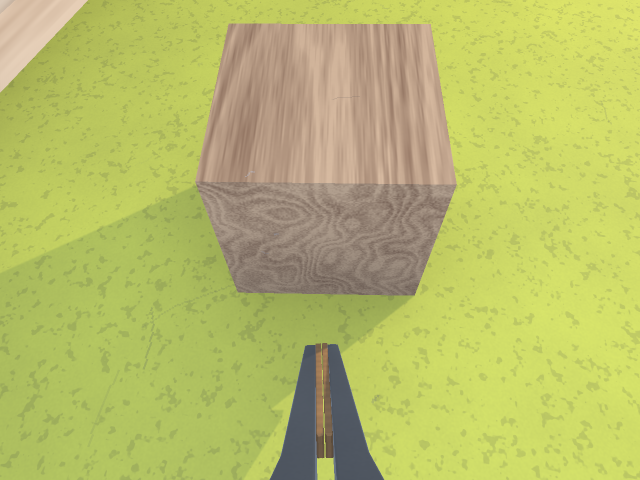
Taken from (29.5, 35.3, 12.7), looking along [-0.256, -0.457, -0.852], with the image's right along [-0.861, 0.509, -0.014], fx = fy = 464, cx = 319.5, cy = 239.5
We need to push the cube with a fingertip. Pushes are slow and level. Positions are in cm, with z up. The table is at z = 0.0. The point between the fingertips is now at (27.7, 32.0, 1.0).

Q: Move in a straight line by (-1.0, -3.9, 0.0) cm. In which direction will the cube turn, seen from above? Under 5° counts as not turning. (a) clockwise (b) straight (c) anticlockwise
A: a

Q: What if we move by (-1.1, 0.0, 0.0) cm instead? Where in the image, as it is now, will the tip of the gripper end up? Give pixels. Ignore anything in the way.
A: (357, 330)
